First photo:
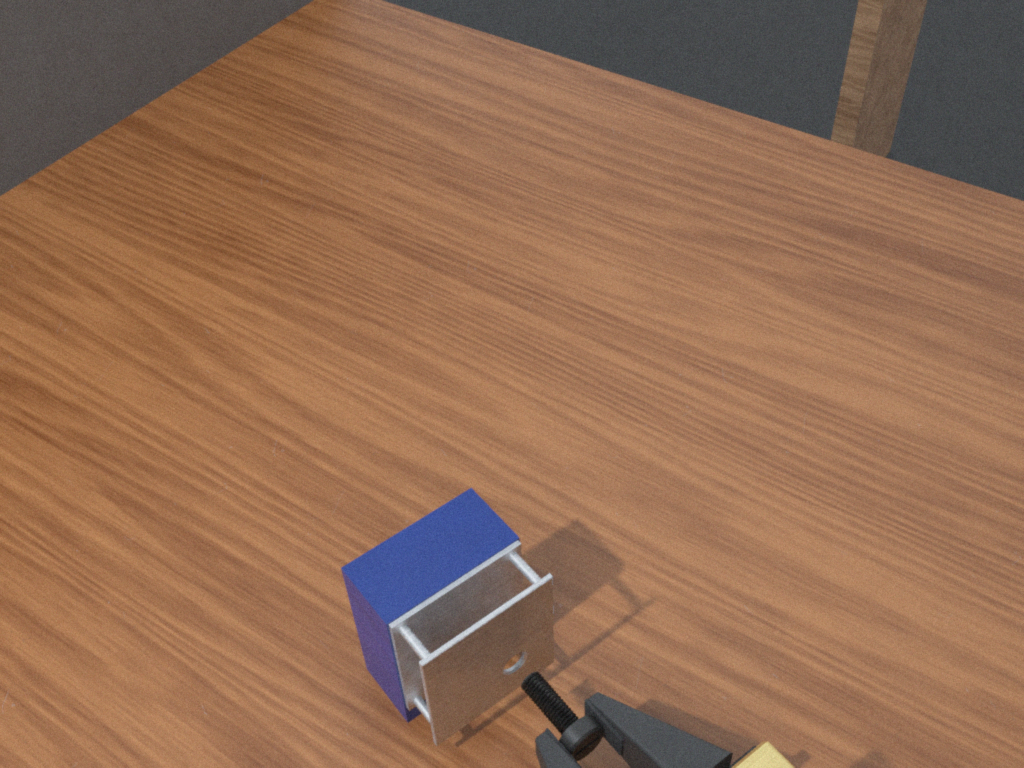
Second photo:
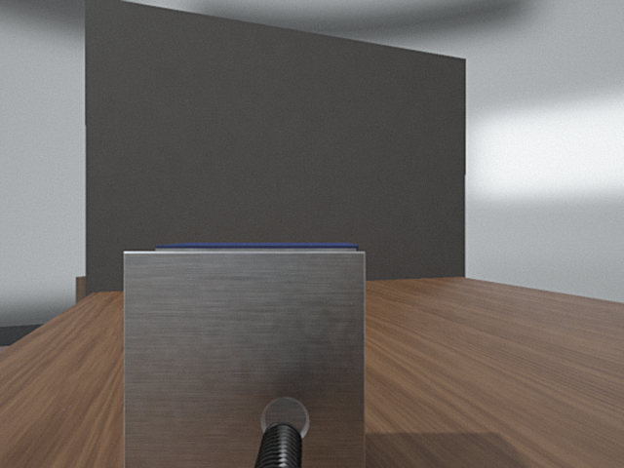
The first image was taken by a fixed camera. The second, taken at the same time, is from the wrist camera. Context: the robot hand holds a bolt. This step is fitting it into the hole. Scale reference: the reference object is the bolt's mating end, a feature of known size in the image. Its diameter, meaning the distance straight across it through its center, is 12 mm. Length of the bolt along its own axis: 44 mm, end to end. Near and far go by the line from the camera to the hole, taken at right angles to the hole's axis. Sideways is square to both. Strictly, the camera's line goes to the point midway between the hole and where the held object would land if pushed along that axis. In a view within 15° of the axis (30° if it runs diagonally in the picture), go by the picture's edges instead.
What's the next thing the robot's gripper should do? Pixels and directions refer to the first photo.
It's lined up and straight, so guide it straight in.
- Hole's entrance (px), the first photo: (515, 663)
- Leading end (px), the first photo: (529, 679)
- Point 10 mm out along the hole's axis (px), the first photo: (527, 677)
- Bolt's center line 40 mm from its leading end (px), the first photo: (581, 739)
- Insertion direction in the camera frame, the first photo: [-0.61, -0.56, 0.57]
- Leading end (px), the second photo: (282, 441)
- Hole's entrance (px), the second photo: (285, 421)
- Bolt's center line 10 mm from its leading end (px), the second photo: (279, 462)
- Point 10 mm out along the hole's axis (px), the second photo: (282, 438)
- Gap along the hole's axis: 11.8 mm
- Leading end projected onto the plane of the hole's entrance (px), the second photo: (285, 421)
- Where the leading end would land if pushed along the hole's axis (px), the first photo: (515, 663)
